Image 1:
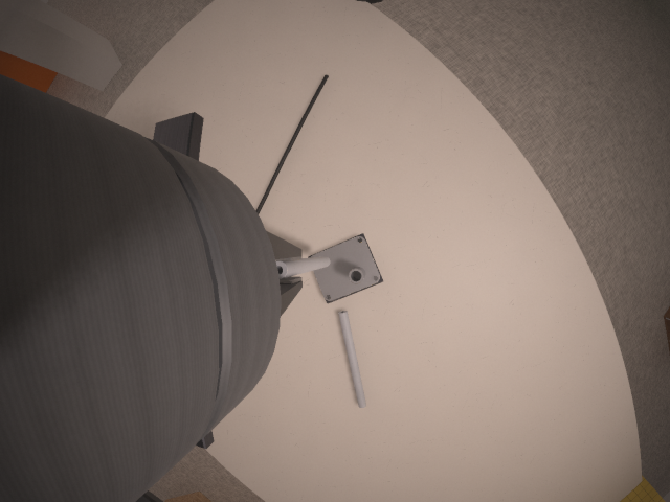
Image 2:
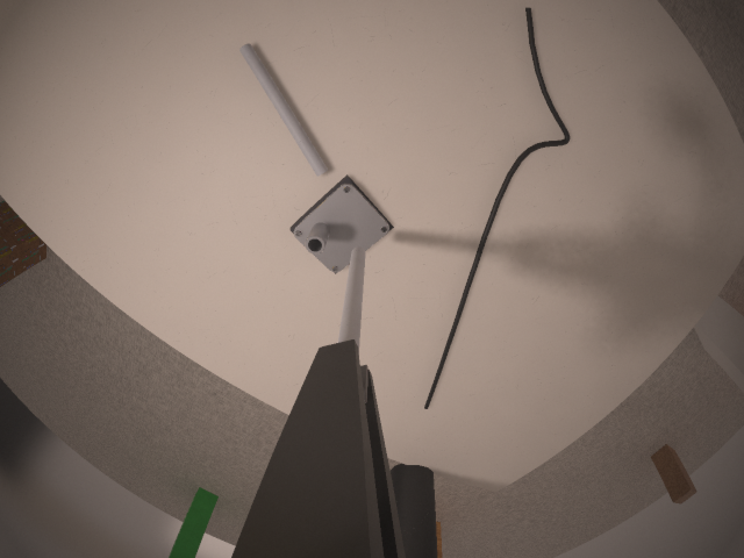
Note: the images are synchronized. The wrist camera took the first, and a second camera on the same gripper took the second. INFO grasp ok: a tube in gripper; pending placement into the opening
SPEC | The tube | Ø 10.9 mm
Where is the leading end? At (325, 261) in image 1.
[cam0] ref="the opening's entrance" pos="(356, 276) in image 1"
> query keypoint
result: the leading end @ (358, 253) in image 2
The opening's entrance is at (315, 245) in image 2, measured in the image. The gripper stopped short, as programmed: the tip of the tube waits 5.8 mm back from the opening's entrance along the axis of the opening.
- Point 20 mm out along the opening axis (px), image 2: (310, 256)
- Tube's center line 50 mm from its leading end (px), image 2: (354, 287)
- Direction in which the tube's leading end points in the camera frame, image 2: [0.01, -0.50, 0.87]
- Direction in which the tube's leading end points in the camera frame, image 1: [0.16, 0.00, 0.99]
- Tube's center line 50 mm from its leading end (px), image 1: (313, 263)
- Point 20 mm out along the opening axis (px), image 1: (354, 277)
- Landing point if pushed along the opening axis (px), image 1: (326, 261)
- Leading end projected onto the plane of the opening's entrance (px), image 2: (358, 250)

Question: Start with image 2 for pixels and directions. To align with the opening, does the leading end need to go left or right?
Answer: Left

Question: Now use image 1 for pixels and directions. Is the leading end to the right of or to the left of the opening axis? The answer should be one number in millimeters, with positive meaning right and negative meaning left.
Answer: -31.6

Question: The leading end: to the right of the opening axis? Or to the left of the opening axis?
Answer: Left
